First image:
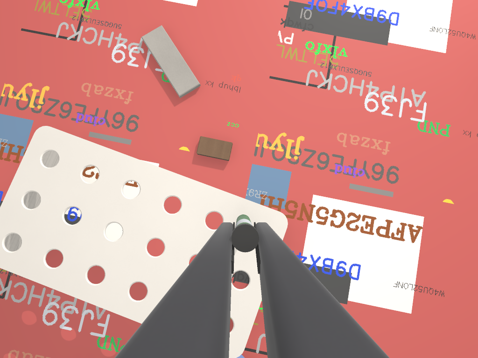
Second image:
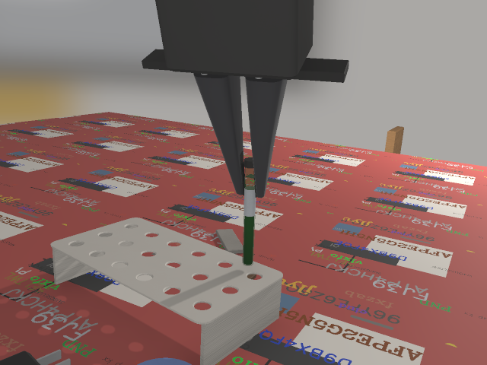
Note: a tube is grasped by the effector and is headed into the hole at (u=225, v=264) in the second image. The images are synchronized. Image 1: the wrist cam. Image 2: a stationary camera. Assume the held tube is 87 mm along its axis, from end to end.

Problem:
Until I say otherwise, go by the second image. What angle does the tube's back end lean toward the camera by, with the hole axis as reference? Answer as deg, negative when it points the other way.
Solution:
4
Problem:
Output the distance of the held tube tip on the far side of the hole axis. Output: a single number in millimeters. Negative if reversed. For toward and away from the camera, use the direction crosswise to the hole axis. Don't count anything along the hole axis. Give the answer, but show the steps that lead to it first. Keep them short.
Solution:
Tip at (247, 263), hole at (225, 264)
Gap along the axis ≈ 4.3 mm
Pushed straight in, it lands at (247, 268)
Its miss has a component of 3.3 px toward the camera
Scale that way ≈ 0.55 px/mm
Offset = 3.3 / 0.55 = 6.0 mm
Answer: -6.0
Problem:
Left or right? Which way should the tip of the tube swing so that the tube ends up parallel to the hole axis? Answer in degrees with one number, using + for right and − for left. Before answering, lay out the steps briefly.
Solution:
Tip at (247, 263)
50 mm back along its center line: (249, 206)
If it were straight, that would be at (251, 204)
The difference has a component of 1.7 px left
At about 1.3 px/mm, that's 1.7 / 1.3 = 1.3 mm
Its back end leans asin(1.3 / 50) = 1° that way, so its tip points right
Answer: -1
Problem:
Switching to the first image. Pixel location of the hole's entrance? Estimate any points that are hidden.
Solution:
(214, 220)
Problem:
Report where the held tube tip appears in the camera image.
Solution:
(243, 221)
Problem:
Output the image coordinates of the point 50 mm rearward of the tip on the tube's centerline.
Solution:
(244, 228)
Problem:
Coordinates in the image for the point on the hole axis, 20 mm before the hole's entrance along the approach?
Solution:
(211, 220)
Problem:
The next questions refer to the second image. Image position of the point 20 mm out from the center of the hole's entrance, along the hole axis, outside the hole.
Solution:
(226, 241)
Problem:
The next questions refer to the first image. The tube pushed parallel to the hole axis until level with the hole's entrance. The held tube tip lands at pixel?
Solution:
(243, 221)
